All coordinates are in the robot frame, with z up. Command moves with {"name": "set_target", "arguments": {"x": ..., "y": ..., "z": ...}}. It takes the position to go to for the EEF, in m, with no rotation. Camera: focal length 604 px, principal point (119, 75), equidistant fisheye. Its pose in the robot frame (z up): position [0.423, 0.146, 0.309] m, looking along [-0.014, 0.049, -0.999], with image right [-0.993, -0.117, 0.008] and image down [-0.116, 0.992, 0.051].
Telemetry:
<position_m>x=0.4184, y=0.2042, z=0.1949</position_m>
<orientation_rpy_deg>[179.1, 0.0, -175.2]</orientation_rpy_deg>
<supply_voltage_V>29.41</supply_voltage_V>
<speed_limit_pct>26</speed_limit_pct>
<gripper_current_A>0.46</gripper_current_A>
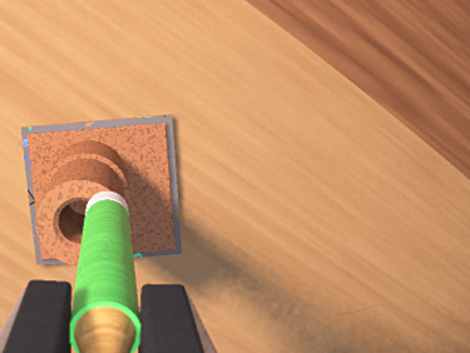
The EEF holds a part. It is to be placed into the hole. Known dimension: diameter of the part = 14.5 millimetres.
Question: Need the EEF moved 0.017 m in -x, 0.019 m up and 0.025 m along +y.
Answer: {"name": "set_target", "arguments": {"x": 0.4014, "y": 0.2292, "z": 0.2139}}

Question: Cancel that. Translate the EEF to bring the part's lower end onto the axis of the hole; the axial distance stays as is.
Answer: {"name": "set_target", "arguments": {"x": 0.4269, "y": 0.2103, "z": 0.1949}}
